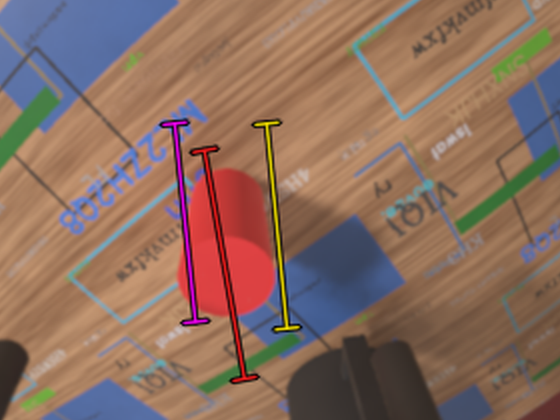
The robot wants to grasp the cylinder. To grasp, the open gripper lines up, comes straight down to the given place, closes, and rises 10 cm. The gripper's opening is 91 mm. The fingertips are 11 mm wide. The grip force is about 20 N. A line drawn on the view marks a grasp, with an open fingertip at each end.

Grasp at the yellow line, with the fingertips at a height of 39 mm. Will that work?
No.
